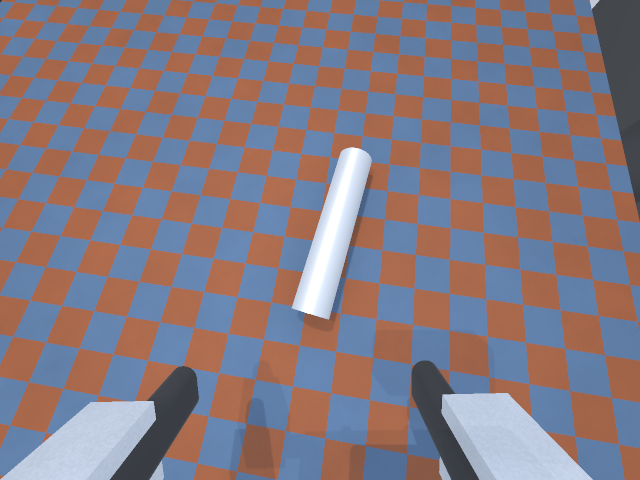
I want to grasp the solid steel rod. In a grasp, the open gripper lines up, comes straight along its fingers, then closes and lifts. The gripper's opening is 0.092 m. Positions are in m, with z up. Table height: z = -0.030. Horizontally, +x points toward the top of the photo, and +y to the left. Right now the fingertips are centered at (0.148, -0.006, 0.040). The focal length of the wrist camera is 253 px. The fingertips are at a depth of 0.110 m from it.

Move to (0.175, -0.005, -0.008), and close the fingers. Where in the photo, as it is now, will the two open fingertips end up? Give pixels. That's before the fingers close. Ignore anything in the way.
(239, 319) and (380, 315)

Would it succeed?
No.

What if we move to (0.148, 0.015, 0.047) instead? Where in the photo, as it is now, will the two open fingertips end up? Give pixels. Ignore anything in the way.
(142, 388) and (364, 383)

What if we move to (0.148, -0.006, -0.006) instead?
(235, 365) and (386, 361)

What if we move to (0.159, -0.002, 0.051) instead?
(181, 359) and (405, 353)

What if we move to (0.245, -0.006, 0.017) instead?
(238, 204) and (382, 200)

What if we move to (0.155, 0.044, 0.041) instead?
(91, 366) and (295, 361)

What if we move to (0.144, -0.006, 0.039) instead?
(198, 393) and (409, 388)

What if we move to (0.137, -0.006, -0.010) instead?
(235, 383) and (385, 379)
